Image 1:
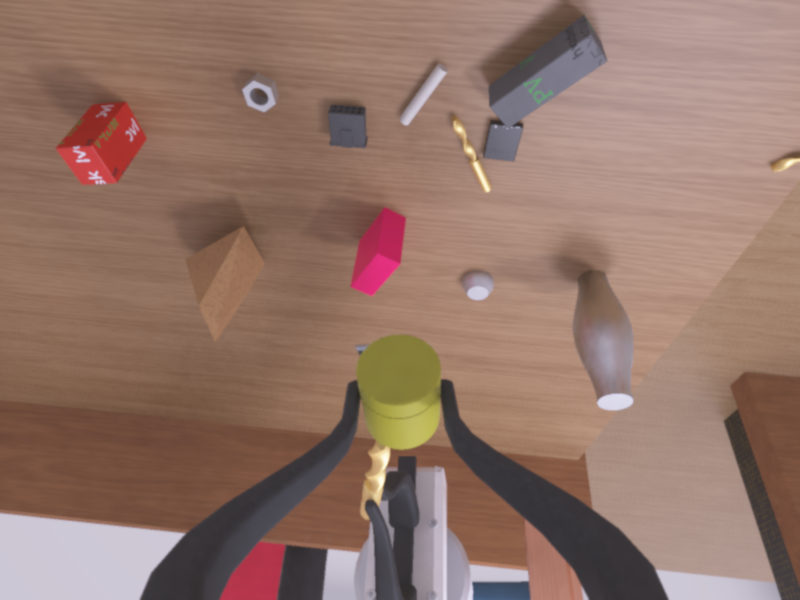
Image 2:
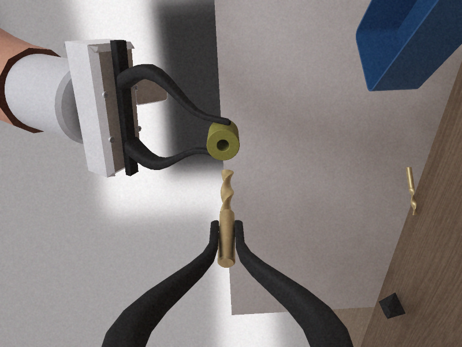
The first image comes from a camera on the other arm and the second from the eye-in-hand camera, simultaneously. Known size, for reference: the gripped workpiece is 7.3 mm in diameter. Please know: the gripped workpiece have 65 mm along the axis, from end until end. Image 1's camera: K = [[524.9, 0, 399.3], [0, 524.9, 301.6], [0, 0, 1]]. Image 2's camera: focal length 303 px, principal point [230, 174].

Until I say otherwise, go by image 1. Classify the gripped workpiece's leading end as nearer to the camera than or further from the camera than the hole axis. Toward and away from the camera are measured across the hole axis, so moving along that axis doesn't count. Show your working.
Image 1: leading end at [381, 439], hole at [402, 414]
Image 2: leading end at [227, 171], hole at [223, 145]
Let g be the gap along the axis, d the offset away from image 1's camera, and s the offset to the right in image 1
s ≈ -7.1 mm
In image 1 it looks 7.1 mm out along the axis: 0.48 g - 0.88 d - 0.04 s = 7.1
In image 2 it looks 3.2 mm across the axis (right is positive): 0.99 d + 0.13 s = 3.2
Solving: g = 21.8 mm, d = 4.2 mm
So: further
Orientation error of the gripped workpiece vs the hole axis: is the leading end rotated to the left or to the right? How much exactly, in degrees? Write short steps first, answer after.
Leading end at [381, 439]
50 mm back along its center line: [371, 498]
If it were straight, that would be at [390, 498]
The difference has a component of 19.0 px to the left
At about 2.58 px/mm, that's 19.0 / 2.58 = 7.4 mm
Its tail end leans asin(7.4 / 50) = 9° that way, so its leading end points to the right
So: right, 9°
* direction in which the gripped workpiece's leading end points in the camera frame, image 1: [0.10, -0.65, -0.75]
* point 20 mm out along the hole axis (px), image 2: [222, 158]
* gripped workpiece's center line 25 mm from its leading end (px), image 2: [227, 199]
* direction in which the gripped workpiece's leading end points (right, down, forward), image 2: [0.00, -0.58, 0.82]
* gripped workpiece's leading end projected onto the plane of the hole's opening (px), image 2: [227, 156]
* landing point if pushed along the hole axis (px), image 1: [375, 405]
